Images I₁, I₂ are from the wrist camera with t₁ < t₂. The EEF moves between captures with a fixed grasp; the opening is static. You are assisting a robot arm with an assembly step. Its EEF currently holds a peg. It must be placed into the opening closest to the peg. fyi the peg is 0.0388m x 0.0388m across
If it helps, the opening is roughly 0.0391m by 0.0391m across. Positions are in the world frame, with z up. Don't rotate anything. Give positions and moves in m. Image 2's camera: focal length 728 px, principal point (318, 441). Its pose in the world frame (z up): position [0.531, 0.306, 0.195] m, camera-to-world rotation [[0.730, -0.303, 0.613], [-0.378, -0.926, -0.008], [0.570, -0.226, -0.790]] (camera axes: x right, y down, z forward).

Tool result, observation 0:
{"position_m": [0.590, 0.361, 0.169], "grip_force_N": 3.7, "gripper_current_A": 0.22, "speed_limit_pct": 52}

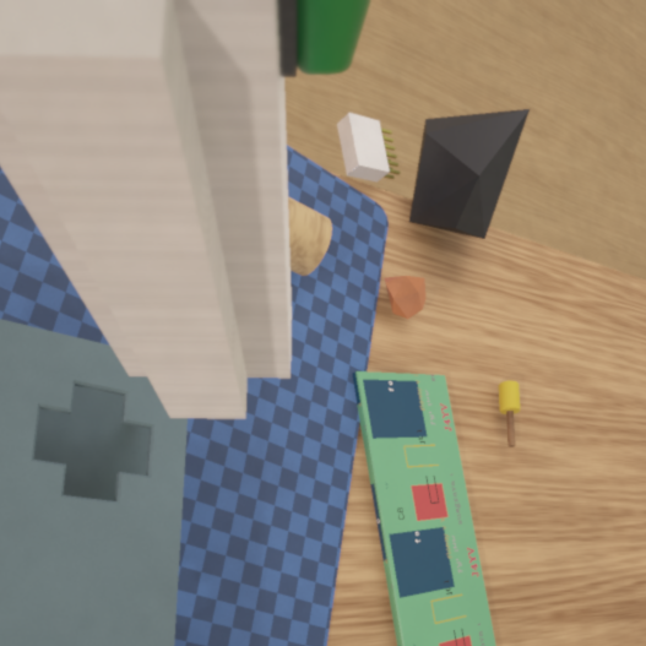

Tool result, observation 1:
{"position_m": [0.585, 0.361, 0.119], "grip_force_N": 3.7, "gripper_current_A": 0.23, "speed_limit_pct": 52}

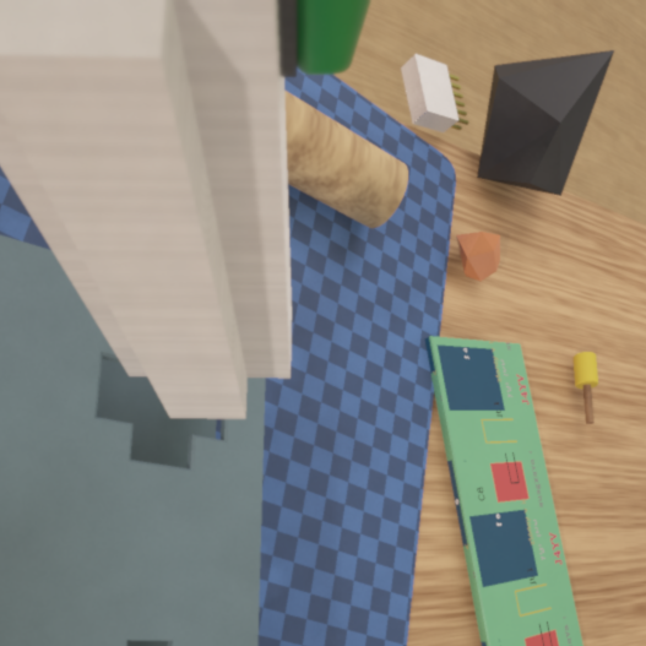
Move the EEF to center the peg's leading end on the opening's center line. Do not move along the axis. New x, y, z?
[0.589, 0.357, 0.119]
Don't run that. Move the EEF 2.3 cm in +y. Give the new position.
[0.585, 0.384, 0.119]
